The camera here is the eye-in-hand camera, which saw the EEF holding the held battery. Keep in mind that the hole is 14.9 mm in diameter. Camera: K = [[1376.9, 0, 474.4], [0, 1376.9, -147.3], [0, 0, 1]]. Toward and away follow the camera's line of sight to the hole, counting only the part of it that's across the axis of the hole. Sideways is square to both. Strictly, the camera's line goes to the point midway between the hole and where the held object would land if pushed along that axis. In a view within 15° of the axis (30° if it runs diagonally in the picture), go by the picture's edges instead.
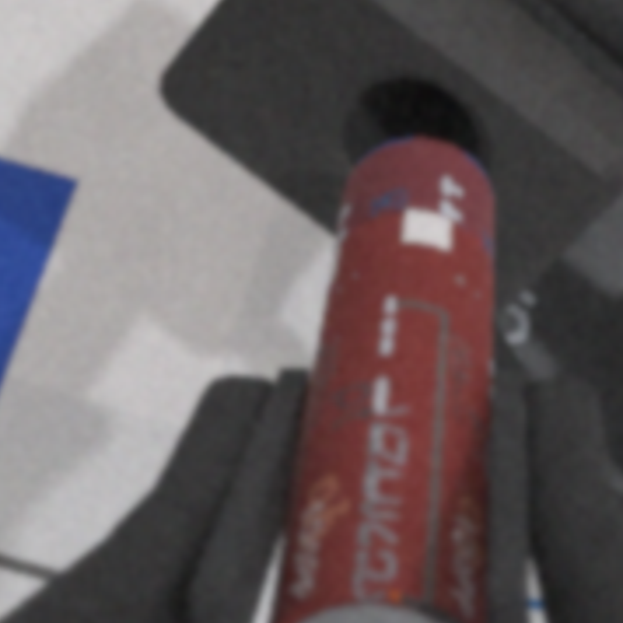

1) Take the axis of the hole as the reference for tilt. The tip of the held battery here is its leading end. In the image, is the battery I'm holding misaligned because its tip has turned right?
No

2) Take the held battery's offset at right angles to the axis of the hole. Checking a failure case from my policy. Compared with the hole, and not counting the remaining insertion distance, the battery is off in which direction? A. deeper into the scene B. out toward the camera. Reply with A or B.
B

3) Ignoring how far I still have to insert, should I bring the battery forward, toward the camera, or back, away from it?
I should bring it back.

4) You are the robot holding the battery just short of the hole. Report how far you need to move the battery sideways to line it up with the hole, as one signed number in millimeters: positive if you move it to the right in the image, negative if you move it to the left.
-3 mm

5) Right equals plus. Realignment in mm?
-3 mm

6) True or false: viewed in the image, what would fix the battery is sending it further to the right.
False
